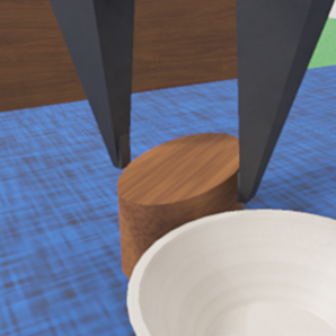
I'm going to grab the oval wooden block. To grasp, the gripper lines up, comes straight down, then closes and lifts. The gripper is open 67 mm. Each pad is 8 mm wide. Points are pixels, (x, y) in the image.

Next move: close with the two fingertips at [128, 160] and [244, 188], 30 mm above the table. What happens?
It's held firmly, and lifts cleanly.
